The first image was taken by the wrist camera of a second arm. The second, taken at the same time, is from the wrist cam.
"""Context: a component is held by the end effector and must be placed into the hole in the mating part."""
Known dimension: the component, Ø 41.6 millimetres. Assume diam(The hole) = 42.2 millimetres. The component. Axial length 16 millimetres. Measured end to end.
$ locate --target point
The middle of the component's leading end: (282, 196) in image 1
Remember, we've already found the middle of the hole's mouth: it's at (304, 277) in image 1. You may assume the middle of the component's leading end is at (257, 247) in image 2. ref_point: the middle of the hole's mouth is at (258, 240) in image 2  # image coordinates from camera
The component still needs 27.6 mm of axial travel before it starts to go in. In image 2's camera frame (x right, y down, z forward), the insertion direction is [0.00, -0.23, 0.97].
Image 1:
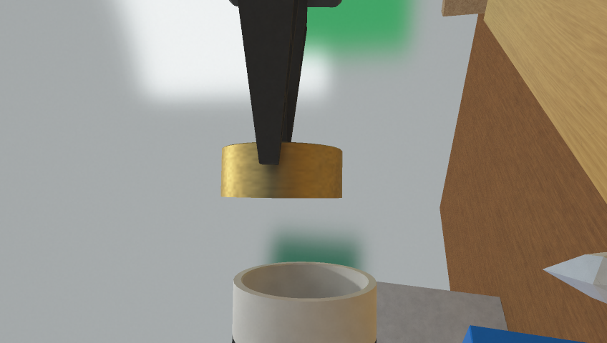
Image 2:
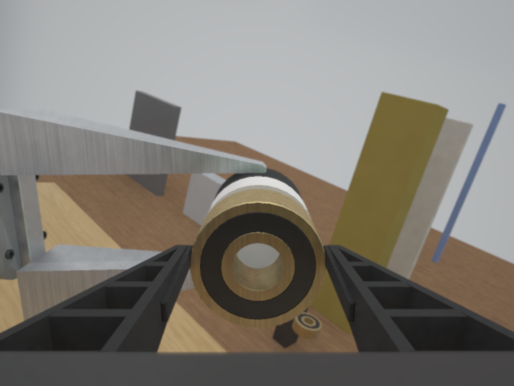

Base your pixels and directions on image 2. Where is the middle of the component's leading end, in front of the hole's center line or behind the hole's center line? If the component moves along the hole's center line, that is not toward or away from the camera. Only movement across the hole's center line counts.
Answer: in front

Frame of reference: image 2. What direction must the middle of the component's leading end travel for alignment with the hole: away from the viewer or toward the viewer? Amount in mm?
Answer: away, 8.2 mm

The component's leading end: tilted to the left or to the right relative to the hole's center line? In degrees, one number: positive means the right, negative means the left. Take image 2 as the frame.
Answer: 0

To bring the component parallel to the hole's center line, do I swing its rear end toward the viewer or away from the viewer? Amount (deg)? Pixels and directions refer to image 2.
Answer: 0°

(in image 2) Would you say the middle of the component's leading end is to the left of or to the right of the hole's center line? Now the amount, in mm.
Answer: left, 0.2 mm

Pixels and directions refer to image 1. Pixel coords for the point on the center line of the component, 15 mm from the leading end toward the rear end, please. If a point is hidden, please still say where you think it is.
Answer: (282, 154)

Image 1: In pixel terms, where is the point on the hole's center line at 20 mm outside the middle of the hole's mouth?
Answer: (305, 219)

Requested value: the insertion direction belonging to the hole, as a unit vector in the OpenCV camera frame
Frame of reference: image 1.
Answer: [-0.01, 1.00, -0.05]

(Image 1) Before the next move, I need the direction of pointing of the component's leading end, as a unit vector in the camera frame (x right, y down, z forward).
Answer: [-0.01, 1.00, -0.05]

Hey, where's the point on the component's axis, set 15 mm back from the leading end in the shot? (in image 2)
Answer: (258, 266)

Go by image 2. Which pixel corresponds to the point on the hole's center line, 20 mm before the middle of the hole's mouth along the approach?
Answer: (258, 260)

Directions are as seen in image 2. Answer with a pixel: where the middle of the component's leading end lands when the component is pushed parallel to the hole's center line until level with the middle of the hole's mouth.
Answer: (257, 221)

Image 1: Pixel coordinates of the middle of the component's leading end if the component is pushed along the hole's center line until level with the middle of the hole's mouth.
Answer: (280, 277)
